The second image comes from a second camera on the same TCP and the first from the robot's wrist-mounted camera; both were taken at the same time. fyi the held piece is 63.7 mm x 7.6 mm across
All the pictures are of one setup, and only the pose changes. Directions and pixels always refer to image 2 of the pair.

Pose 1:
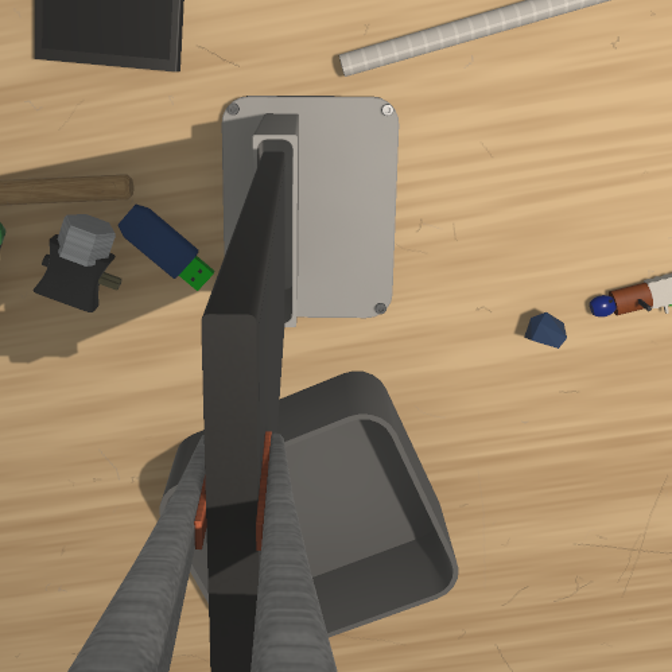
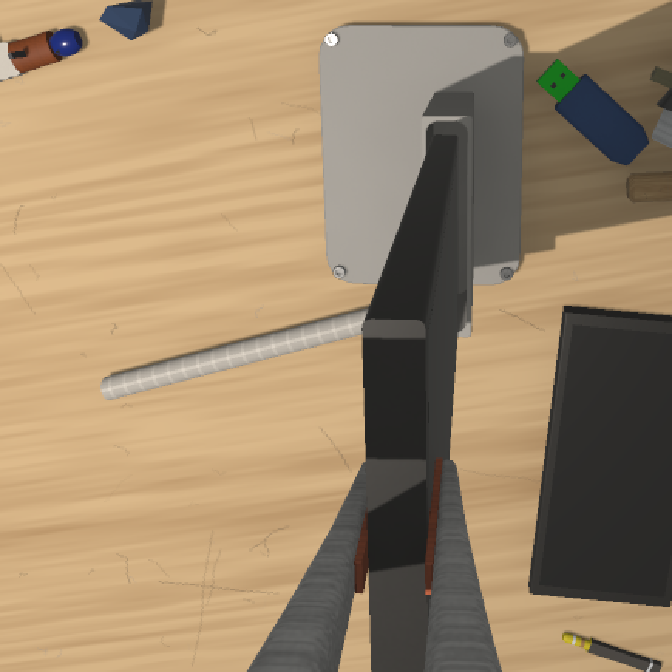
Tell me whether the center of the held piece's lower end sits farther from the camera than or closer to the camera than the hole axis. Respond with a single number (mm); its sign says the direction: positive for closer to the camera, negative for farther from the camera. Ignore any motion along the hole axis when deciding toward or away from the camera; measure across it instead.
0
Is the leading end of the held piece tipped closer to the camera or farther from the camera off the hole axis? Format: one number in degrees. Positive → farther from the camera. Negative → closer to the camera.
0
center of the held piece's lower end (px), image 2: (445, 240)
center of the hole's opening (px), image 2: (446, 230)
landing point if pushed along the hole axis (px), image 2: (446, 230)
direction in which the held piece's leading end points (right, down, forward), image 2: [0.03, -0.22, 0.98]

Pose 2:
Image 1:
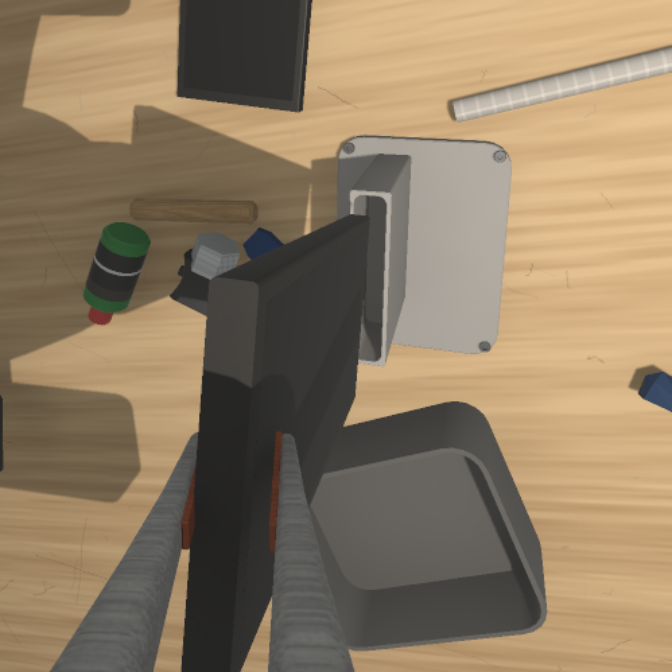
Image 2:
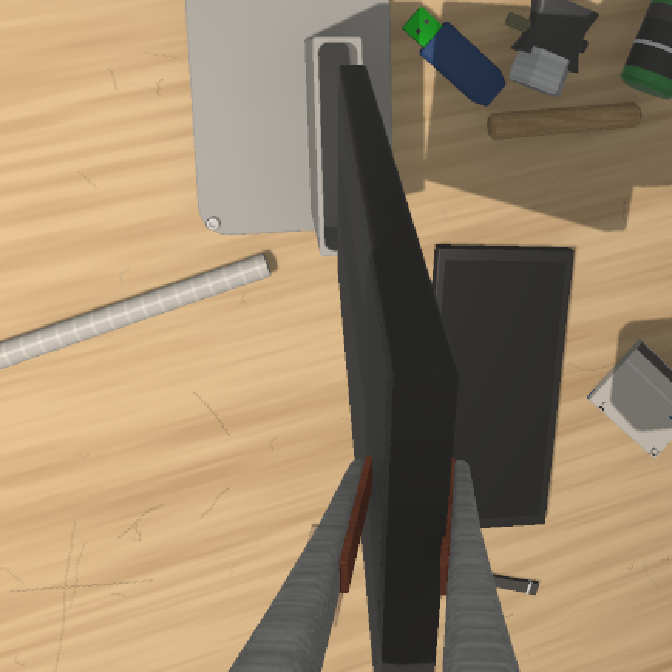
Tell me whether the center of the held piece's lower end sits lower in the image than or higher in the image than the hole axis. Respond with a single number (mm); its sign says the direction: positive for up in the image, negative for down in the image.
-3
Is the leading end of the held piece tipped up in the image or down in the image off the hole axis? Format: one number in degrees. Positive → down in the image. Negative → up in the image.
-13
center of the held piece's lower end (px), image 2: (351, 173)
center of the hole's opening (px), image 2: (340, 148)
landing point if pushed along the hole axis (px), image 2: (342, 157)
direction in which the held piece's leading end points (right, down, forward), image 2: [-0.19, -0.39, 0.90]
